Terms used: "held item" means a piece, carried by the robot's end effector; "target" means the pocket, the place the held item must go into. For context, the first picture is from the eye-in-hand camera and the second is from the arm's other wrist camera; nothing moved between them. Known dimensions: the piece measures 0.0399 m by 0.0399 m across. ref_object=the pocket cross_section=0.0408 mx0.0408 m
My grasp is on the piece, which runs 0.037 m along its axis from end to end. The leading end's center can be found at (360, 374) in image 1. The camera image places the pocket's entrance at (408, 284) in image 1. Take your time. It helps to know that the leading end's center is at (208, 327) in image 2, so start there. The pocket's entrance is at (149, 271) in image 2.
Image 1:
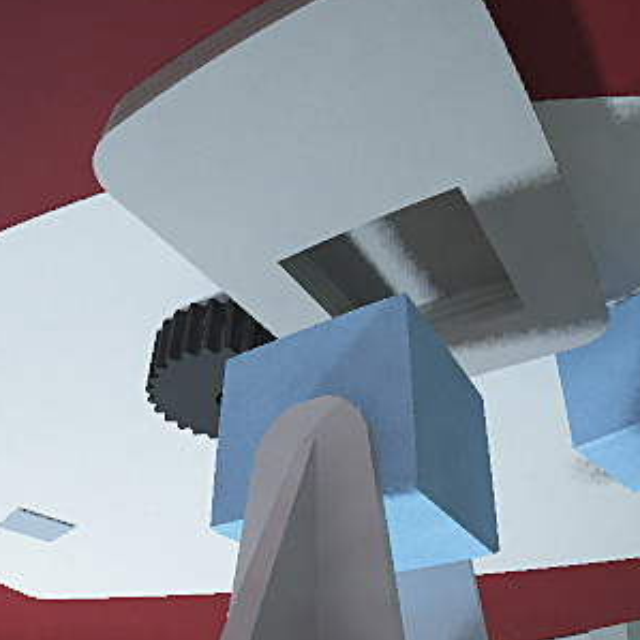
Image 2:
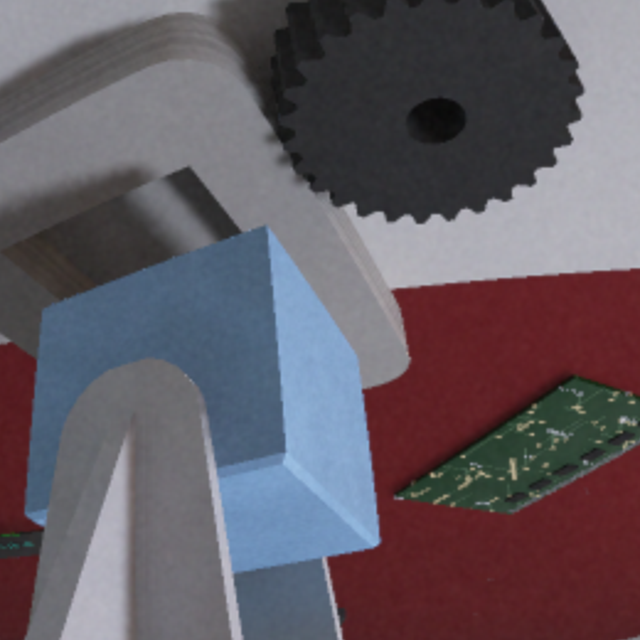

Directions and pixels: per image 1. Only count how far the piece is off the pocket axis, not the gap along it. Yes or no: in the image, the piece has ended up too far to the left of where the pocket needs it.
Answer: Yes
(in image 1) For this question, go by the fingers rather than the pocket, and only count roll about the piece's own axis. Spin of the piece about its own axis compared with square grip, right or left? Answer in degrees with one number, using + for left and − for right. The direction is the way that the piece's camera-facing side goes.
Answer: 2
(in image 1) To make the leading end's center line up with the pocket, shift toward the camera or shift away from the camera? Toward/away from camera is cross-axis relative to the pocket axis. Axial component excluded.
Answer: toward
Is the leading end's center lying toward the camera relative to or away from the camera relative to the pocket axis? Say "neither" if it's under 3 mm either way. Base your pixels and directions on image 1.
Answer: away
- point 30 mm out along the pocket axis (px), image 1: (417, 401)
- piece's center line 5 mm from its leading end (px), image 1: (361, 394)
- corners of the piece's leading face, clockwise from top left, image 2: (51, 305), (263, 225), (350, 350), (169, 401)
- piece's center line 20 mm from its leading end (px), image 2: (211, 432)
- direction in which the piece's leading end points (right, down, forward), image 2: [-0.02, -0.91, 0.41]
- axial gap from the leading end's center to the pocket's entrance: 19 mm
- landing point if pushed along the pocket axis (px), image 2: (205, 244)
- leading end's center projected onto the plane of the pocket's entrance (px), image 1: (359, 306)
